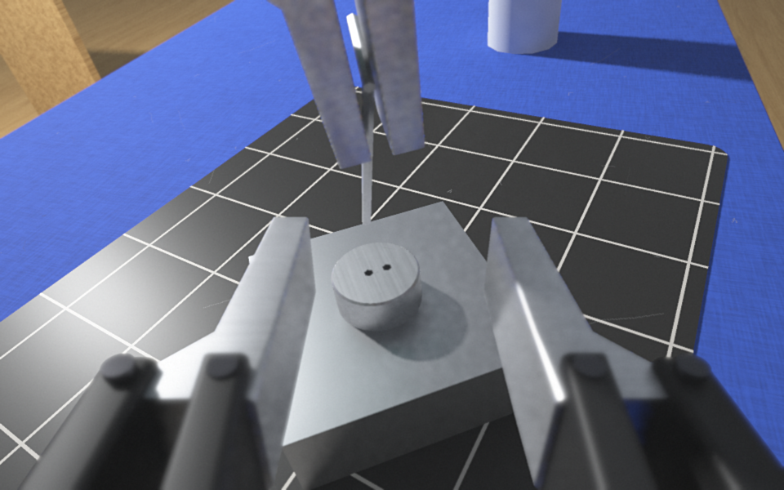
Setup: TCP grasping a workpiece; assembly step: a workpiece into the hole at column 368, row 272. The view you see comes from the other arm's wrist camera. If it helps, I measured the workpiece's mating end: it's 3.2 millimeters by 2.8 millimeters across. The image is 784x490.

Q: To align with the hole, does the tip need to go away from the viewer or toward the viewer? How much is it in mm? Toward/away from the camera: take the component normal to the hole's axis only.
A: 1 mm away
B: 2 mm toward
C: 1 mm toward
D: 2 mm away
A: B

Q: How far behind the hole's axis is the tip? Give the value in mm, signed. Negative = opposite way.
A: +2

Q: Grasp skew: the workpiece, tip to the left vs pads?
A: yes

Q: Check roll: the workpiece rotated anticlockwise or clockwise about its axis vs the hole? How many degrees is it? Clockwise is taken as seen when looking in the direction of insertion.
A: Can't tell exactly from this view: probably between 22° clockwise and 17° anticlockwise. A closer look or another angle would help.

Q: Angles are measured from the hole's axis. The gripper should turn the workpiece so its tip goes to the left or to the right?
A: So the tip goes to the right.

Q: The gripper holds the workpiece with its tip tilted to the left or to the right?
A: The tip is tilted to the left.

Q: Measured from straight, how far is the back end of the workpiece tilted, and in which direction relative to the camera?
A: 22°, toward the camera

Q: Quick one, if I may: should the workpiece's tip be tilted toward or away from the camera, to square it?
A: Toward

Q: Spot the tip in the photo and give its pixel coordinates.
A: (366, 222)

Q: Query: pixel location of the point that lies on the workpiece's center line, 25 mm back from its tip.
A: (366, 179)

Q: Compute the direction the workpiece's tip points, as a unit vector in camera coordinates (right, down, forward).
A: [-0.05, 0.47, 0.88]

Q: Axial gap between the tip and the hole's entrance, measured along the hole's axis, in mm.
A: 22 mm

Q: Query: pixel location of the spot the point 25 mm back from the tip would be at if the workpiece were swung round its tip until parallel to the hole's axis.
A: (355, 160)

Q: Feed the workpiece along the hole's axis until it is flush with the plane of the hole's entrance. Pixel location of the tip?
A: (373, 267)
